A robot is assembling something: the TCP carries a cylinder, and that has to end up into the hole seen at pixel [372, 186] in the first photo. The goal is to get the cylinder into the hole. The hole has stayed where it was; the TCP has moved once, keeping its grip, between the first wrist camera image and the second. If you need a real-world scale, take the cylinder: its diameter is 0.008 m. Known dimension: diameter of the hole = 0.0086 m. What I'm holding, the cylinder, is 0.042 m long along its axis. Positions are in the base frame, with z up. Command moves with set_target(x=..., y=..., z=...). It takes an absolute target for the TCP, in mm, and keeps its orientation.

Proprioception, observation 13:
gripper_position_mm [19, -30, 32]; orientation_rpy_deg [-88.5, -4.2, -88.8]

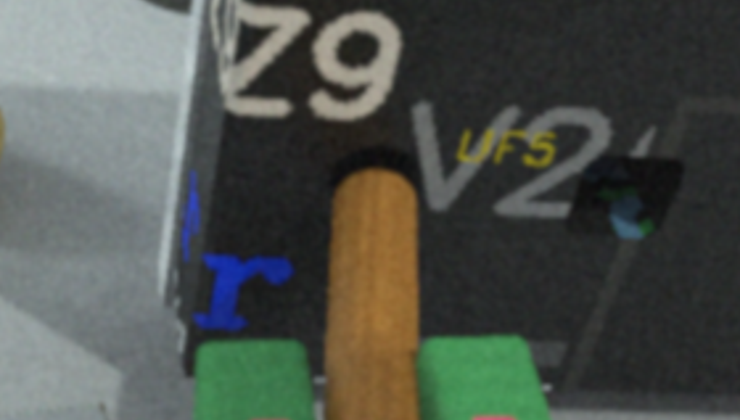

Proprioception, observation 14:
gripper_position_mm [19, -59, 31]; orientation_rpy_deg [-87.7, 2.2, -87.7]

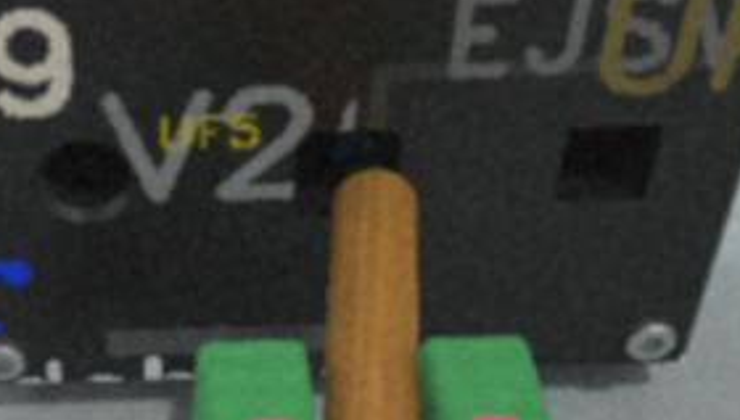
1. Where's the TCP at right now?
[19, -59, 31]
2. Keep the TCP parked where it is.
set_target(x=19, y=-59, z=31)
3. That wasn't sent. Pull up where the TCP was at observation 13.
[19, -30, 32]
